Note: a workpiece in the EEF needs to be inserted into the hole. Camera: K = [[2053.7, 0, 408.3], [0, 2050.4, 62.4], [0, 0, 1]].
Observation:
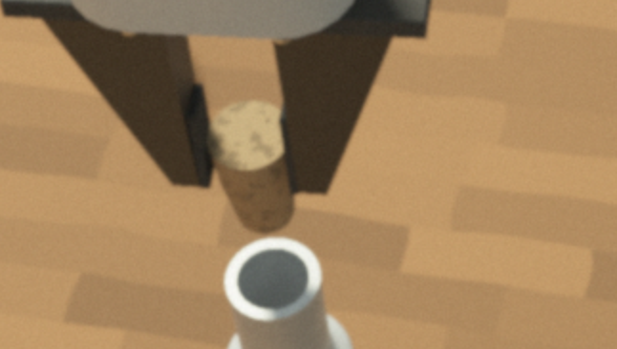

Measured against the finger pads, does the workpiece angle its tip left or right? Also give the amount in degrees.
Right, 1 degree
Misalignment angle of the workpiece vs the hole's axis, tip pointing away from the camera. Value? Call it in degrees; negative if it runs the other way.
3
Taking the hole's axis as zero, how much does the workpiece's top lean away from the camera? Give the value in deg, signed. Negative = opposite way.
-3
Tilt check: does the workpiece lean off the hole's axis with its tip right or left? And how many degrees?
Right, 1 degree
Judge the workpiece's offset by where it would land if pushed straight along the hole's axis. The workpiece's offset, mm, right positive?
1.8 mm
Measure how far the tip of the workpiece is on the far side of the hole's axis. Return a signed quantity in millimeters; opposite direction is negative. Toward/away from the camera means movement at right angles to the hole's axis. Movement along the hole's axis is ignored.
5.1
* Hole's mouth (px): (272,278)
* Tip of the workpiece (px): (266,209)
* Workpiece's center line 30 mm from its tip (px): (251,147)
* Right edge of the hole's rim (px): (309,271)
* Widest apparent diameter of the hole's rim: 74 px
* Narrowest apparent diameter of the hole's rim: 62 px
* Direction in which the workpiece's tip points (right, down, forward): [0.07, 0.58, 0.81]
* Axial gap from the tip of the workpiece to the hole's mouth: 25.4 mm
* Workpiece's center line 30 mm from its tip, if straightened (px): (253,141)
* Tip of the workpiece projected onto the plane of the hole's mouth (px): (276,261)
